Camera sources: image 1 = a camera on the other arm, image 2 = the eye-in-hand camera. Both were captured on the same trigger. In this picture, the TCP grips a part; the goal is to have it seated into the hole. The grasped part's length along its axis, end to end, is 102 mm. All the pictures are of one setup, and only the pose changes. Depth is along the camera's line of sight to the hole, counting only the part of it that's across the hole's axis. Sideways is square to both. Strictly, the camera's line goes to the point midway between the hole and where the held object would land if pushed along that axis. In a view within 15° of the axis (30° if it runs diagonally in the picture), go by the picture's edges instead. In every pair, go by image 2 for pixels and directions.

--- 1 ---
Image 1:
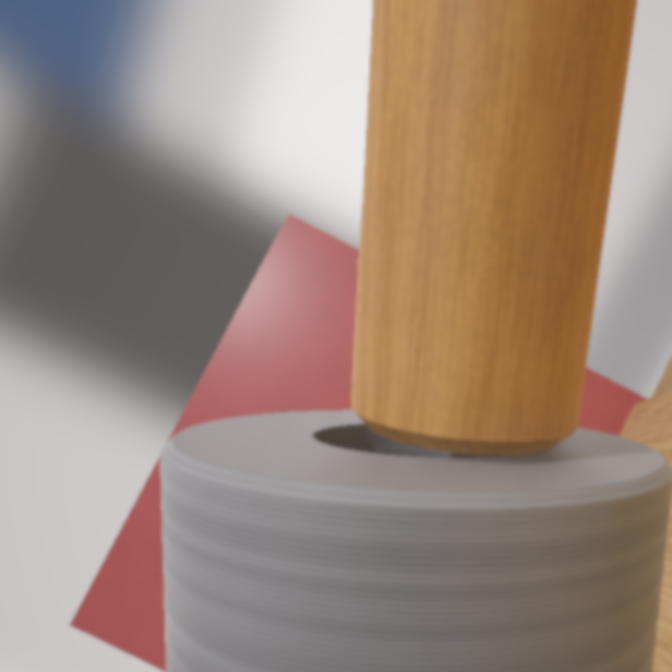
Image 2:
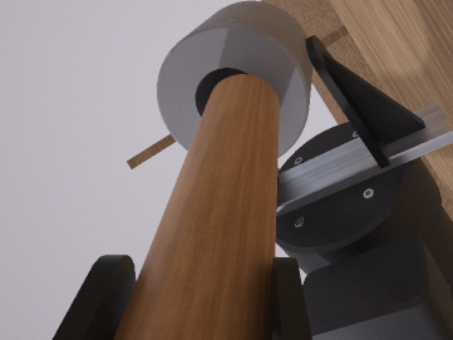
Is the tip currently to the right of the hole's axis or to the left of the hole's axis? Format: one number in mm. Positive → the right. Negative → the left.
4.9

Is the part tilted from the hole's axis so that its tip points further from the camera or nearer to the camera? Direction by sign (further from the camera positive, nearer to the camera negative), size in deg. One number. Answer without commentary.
0
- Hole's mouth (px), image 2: [229, 101]
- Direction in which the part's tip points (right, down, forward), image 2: [0.06, -0.41, 0.91]

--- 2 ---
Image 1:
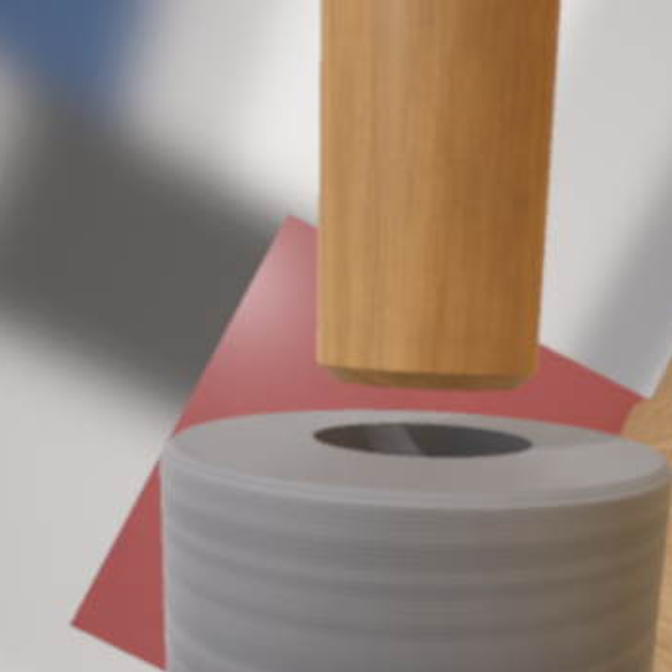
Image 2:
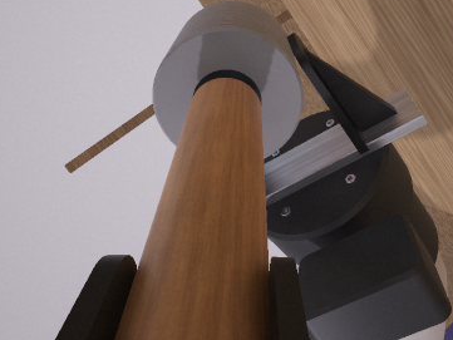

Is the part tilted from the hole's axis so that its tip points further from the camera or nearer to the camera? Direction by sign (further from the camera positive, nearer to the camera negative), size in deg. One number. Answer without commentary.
0
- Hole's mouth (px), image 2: [227, 102]
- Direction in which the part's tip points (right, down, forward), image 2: [-0.01, -0.39, 0.92]

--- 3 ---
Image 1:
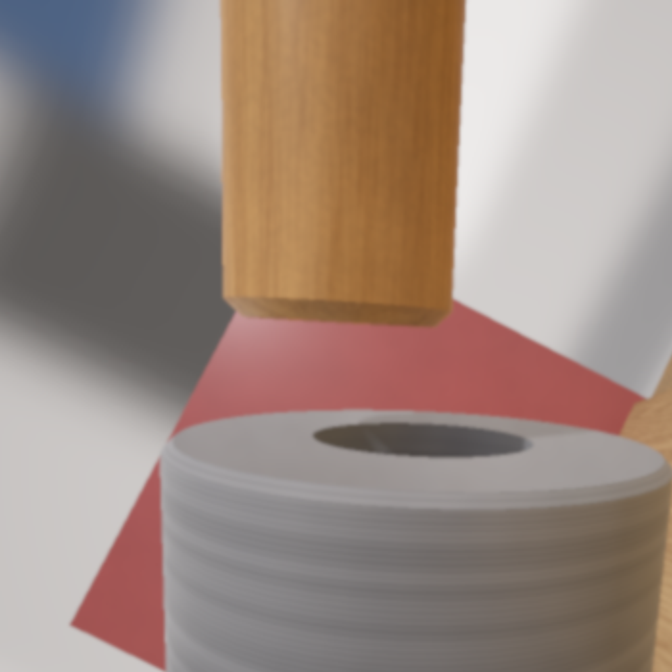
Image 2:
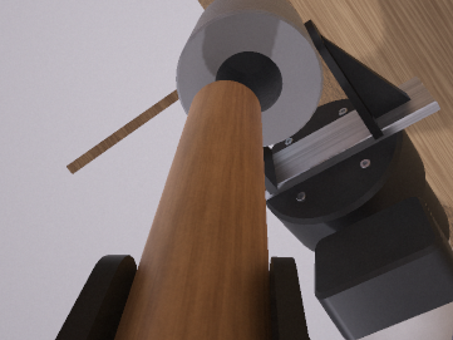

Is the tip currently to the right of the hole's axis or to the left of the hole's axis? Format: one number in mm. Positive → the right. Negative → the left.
-7.0

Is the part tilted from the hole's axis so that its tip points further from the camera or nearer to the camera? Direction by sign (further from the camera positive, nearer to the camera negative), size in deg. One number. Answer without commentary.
0
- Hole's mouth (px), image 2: [248, 83]
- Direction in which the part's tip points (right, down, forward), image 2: [-0.01, -0.38, 0.93]
